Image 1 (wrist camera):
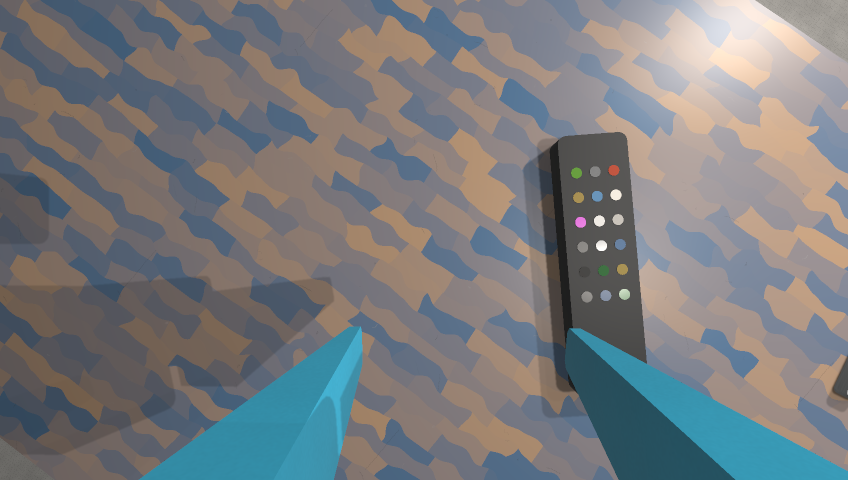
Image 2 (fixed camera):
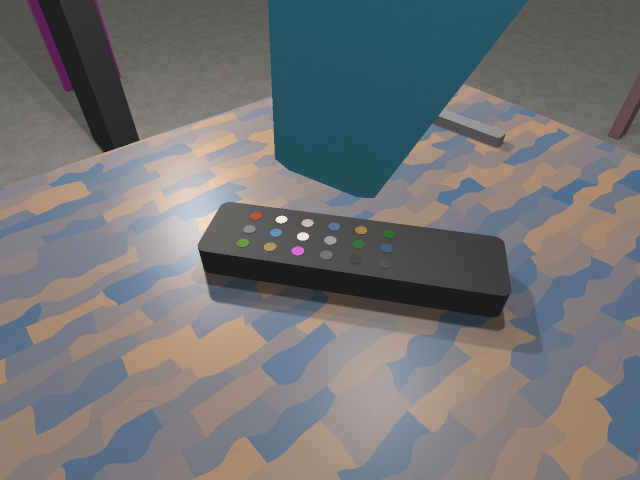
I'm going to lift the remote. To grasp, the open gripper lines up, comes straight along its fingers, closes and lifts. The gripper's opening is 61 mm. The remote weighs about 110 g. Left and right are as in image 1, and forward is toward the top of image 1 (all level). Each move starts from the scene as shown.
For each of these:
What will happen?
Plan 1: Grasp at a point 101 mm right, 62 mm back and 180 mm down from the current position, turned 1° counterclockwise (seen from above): A finger hits the table on the way in.
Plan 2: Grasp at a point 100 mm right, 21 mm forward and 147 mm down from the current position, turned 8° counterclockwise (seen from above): It's held firmly, and lifts cleanly.
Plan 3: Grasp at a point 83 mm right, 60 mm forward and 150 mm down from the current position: A finger hits the remote on the way in.
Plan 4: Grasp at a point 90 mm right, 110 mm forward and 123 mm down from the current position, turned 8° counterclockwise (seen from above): The fingers miss it, and close on air.
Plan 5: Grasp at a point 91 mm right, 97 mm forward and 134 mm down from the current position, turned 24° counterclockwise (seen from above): The fingers miss it, and close on air.
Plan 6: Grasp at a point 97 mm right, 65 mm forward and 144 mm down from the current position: It's held firmly, and lifts cleanly.
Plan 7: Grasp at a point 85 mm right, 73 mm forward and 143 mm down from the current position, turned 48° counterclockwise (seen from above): A finger hits the remote on the way in.
